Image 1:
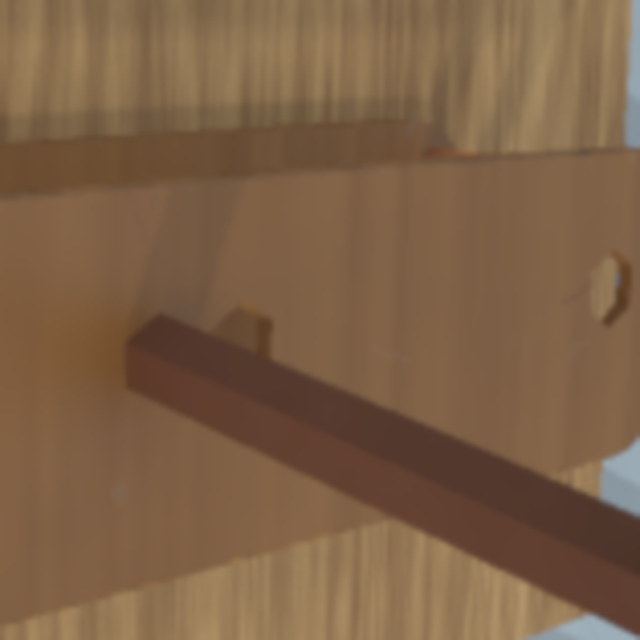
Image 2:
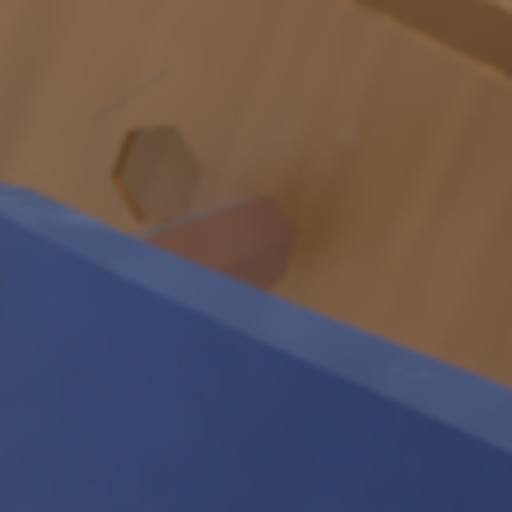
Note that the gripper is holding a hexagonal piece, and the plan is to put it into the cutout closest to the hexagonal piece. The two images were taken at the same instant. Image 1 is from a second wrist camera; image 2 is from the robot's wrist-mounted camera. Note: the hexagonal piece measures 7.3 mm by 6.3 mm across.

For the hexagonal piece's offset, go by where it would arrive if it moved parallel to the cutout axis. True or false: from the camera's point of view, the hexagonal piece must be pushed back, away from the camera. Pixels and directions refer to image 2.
True

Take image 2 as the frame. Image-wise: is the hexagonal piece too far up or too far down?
Too far down

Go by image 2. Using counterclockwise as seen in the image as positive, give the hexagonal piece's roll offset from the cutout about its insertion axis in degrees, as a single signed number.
4.9

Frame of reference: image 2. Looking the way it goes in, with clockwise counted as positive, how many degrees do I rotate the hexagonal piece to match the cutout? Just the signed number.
+4.9

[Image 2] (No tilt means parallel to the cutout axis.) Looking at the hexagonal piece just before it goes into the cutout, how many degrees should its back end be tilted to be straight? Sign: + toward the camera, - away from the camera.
-9.3°

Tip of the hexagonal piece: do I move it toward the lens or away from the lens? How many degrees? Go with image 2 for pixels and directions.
Toward the lens, 9.3°

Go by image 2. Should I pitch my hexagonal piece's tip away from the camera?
No.
